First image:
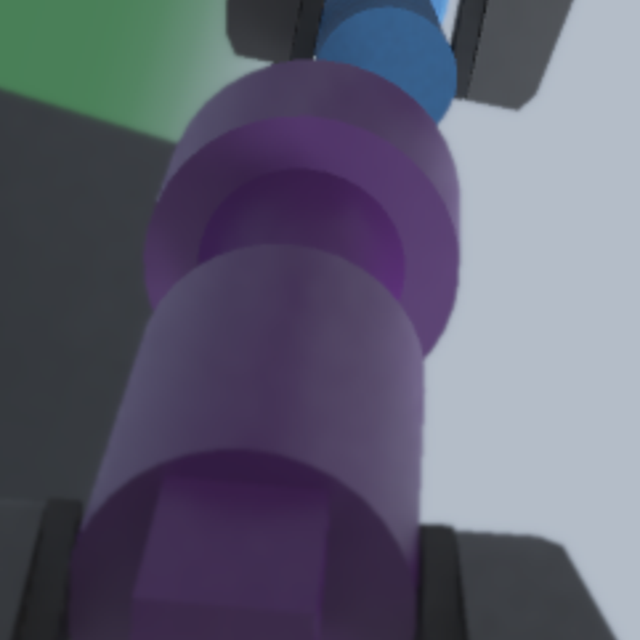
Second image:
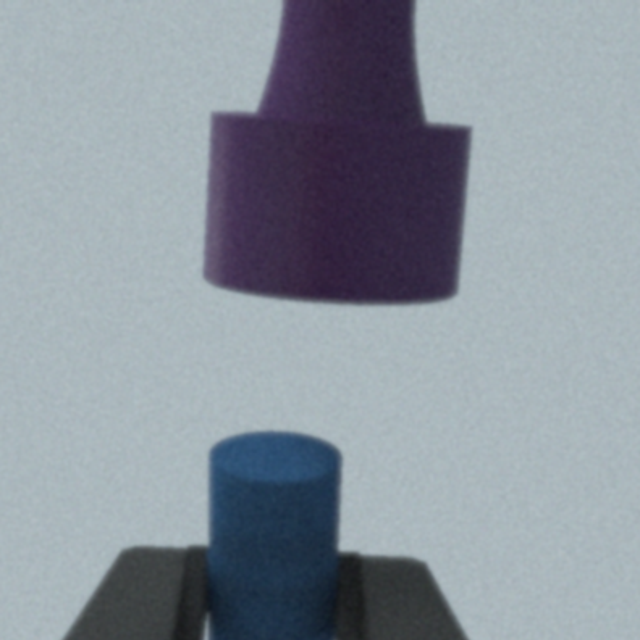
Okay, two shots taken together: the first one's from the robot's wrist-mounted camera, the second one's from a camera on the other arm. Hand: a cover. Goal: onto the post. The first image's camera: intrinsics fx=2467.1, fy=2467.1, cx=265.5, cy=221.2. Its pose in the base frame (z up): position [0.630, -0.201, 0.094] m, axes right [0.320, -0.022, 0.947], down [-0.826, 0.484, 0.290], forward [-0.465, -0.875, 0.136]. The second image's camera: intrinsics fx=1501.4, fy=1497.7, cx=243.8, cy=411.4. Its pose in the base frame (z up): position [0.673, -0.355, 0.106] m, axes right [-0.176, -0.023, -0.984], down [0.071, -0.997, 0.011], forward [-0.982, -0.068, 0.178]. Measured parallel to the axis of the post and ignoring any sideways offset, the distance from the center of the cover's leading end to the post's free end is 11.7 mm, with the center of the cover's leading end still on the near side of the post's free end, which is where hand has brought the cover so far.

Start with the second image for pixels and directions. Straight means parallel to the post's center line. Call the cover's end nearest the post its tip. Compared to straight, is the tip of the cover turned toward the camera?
Yes
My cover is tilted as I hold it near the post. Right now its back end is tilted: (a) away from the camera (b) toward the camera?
a
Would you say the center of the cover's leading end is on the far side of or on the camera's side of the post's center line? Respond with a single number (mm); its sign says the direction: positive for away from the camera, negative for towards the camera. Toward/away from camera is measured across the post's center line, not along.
+7.8
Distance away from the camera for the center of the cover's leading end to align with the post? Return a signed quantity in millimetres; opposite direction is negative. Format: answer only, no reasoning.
-7.8
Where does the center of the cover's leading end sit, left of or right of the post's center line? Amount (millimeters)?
right, 3.9 mm
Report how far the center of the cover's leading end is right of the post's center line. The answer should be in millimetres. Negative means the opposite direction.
+3.9
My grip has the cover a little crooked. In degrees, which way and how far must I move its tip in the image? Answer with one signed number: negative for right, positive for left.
-2°
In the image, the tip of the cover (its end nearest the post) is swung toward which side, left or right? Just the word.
left
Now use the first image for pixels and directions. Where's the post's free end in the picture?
[386, 77]
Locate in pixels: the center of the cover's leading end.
[313, 200]
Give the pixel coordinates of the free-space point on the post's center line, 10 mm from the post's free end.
[390, 99]
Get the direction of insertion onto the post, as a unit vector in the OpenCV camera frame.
[0.02, -0.21, 0.98]
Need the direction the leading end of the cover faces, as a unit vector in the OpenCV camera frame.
[0.08, -0.34, 0.94]
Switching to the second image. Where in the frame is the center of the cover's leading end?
[329, 286]
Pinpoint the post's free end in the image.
[275, 455]
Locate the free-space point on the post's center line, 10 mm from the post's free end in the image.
[278, 334]
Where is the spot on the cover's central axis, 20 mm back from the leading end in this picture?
[347, 31]
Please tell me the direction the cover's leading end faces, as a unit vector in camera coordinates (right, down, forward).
[-0.06, 0.97, 0.22]
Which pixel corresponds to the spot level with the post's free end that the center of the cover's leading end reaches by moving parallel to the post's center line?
[324, 421]
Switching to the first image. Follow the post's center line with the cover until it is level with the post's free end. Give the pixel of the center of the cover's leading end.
[312, 169]
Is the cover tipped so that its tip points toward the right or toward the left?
Its tip points toward the right.
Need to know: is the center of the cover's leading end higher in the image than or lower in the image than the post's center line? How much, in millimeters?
lower, 6.9 mm
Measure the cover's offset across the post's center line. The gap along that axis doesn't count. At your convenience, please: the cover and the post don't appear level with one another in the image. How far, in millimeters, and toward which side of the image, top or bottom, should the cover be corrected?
Toward the top, 6.9 mm
